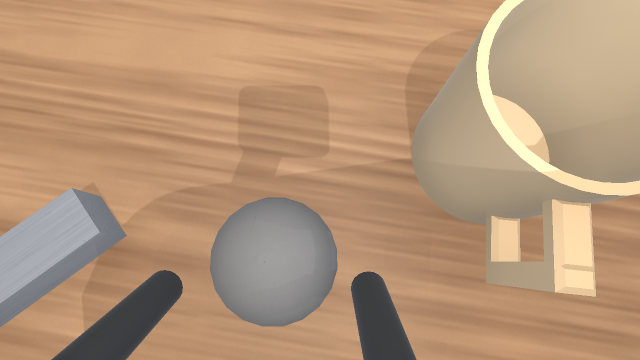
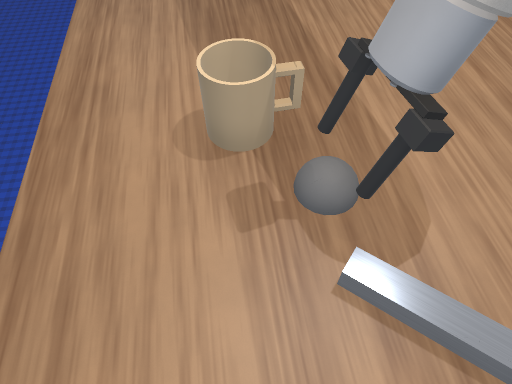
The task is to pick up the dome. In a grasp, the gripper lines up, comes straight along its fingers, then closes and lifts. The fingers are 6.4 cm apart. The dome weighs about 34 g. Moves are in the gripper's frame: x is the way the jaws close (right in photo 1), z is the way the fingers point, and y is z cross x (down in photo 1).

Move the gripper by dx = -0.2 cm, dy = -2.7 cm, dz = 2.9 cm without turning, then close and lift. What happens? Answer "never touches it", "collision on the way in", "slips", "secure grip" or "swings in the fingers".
slips
